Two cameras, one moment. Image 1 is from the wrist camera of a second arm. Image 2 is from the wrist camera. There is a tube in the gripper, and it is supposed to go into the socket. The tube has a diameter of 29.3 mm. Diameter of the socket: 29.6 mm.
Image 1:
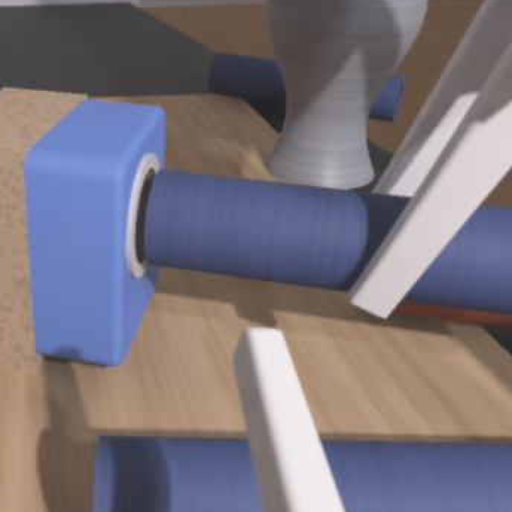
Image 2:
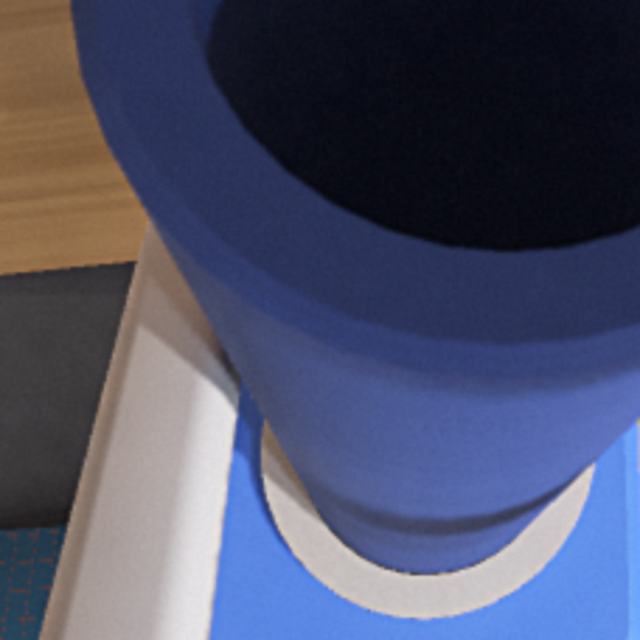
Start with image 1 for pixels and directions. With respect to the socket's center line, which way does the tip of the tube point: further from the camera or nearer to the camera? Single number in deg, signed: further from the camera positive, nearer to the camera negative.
0
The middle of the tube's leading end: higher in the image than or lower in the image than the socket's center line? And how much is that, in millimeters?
0.0 mm
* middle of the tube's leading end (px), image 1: (155, 217)
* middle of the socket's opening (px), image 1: (146, 216)
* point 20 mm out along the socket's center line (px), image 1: (211, 224)
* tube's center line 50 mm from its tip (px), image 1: (323, 238)
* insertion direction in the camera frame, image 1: [-0.97, -0.13, 0.20]
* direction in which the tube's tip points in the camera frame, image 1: [-0.97, -0.13, 0.20]
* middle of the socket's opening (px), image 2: (431, 437)
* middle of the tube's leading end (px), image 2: (432, 434)
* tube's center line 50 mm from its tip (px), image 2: (445, 351)
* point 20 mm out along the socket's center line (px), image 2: (435, 410)
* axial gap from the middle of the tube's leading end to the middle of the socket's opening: 2.7 mm
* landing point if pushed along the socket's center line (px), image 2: (431, 437)
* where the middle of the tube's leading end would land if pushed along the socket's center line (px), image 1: (146, 215)
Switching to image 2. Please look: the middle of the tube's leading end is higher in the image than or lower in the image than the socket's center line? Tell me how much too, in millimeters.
lower, 0.1 mm
